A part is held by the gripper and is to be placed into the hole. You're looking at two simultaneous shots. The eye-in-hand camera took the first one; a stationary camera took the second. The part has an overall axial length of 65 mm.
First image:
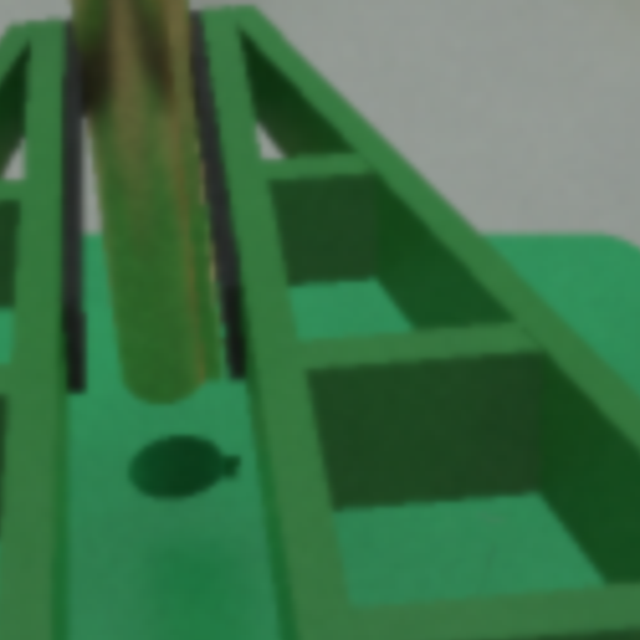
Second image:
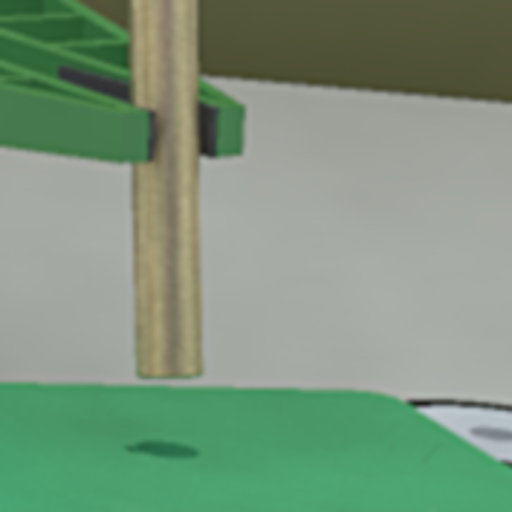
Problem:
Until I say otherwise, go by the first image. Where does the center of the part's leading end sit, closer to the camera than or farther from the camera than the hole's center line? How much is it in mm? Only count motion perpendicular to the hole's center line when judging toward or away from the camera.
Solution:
closer, 0.3 mm

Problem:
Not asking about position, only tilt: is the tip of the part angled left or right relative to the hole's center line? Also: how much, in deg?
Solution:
0°

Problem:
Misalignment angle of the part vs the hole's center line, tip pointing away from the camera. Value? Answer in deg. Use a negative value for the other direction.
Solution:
+13

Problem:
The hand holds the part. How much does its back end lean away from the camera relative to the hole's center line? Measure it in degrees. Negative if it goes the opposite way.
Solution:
-13
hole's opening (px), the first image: (176, 466)
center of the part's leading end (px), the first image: (164, 372)
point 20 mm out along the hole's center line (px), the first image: (153, 267)
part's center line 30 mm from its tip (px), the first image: (132, 102)
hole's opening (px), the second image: (166, 449)
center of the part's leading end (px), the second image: (174, 377)
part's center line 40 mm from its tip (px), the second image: (168, 74)
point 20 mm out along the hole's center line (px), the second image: (183, 302)
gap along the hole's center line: 9.8 mm
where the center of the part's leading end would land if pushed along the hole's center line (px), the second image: (166, 449)
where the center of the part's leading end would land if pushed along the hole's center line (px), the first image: (176, 468)

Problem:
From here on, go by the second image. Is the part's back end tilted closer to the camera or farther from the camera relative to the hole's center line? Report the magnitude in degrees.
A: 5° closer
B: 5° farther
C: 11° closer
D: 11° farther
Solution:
D

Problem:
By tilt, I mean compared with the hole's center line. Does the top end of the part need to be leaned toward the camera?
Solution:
Yes
